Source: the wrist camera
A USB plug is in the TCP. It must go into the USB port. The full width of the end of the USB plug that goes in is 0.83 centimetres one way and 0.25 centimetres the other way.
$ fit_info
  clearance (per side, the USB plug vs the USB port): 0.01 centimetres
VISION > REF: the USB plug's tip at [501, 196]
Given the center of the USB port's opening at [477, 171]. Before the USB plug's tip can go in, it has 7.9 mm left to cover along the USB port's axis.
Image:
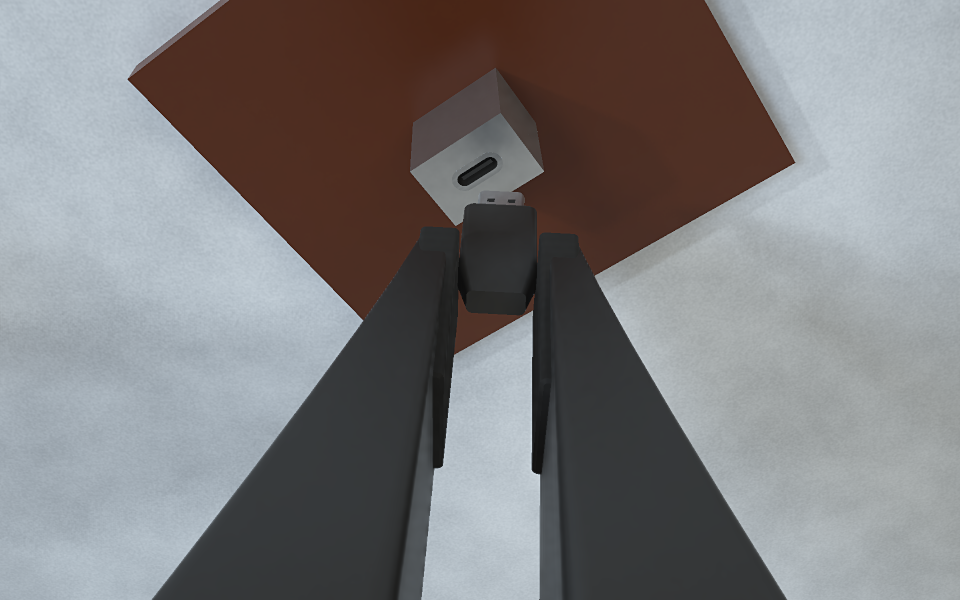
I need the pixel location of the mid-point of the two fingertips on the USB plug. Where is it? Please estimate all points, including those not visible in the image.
[497, 275]

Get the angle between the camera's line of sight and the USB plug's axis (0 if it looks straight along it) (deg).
33°

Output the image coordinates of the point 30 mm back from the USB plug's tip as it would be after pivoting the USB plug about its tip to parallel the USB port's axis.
[510, 292]

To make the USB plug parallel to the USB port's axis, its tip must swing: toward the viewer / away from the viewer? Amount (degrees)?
away, 3°

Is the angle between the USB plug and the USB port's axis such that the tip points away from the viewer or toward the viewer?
toward

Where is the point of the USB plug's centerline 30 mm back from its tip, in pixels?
[496, 300]

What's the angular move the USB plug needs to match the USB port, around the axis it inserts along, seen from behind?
36 degrees counterclockwise

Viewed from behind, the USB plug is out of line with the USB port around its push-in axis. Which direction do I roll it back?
Counterclockwise

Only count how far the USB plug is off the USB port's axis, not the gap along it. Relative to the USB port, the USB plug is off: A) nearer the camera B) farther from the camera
B

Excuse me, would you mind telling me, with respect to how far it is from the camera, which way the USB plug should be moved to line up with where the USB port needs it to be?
Nearer the camera

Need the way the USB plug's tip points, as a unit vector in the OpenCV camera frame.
[0.05, -0.63, 0.78]

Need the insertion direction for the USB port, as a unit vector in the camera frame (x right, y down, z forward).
[-0.03, -0.59, 0.81]

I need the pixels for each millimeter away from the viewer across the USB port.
4.7

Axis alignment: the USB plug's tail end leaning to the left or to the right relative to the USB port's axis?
left

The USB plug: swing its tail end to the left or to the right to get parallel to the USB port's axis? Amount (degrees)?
right, 5°

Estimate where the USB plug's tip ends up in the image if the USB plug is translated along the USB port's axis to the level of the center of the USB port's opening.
[499, 175]

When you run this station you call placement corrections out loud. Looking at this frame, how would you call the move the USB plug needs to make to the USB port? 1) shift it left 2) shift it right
1

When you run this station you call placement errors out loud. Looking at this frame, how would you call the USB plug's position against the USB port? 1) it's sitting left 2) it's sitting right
2
